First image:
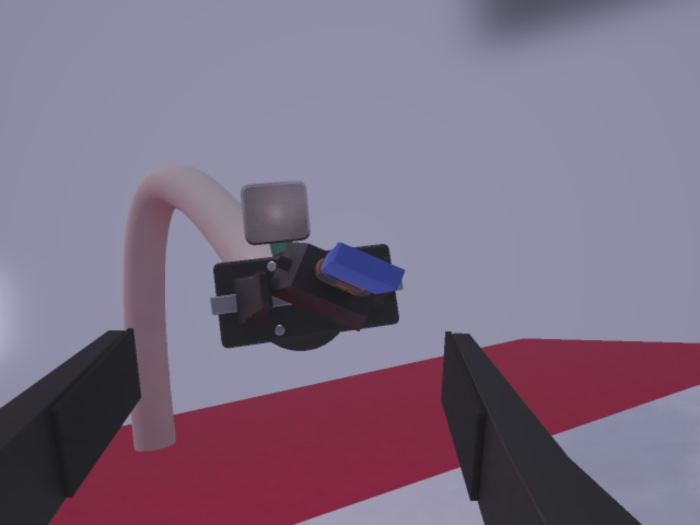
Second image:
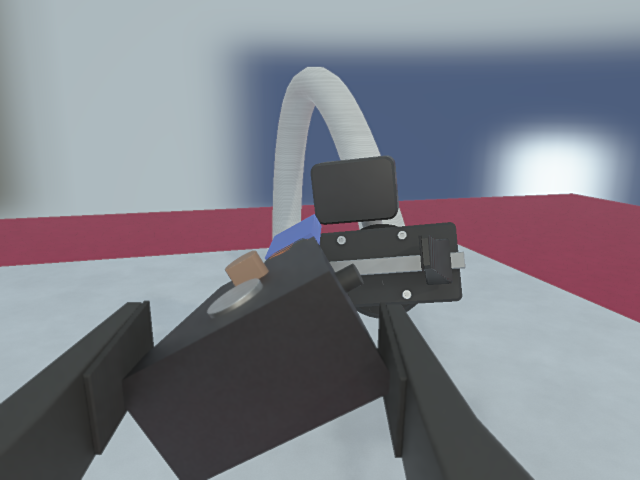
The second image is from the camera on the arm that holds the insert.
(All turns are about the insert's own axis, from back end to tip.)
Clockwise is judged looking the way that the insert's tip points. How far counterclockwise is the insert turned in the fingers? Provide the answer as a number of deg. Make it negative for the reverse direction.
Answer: 30
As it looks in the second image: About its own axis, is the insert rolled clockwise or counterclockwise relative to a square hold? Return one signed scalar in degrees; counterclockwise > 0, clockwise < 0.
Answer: 30
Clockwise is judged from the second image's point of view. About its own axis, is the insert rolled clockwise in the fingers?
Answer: No
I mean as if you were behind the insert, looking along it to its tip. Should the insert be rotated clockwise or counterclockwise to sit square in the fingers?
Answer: Clockwise
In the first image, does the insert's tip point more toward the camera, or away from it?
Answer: Toward
